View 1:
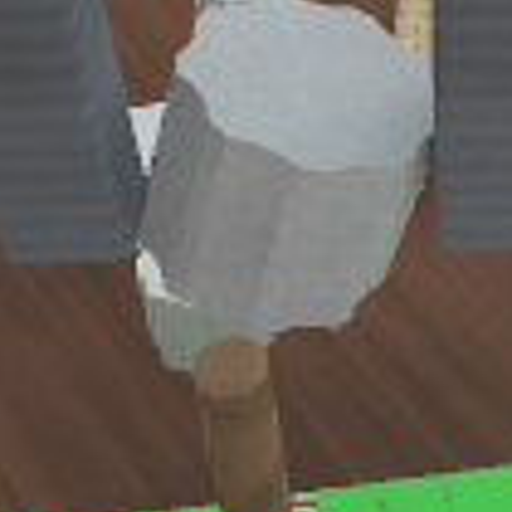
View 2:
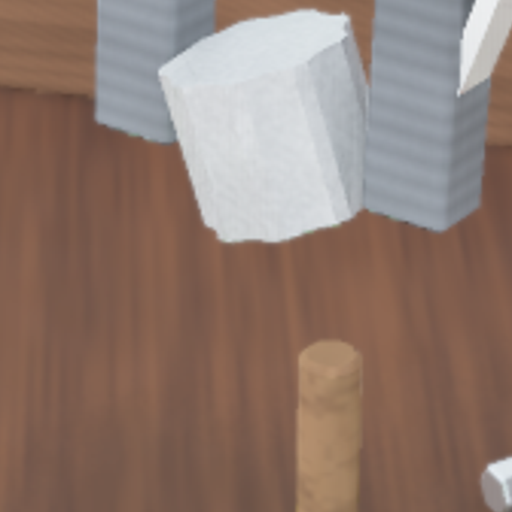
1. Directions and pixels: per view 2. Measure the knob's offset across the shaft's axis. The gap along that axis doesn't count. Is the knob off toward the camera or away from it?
away
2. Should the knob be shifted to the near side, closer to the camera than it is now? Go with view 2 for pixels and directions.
Yes
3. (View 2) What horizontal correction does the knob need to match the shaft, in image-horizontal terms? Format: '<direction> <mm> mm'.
right 3.0 mm
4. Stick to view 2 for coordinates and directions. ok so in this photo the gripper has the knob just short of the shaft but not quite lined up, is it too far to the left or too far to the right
too far to the left
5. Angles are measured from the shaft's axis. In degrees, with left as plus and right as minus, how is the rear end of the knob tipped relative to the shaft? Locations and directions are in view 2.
+16°
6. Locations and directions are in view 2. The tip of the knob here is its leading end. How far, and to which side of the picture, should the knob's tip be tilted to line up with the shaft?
16° to the left
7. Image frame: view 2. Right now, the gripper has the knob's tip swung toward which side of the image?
Right
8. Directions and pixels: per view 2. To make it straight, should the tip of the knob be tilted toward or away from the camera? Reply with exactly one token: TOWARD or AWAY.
AWAY
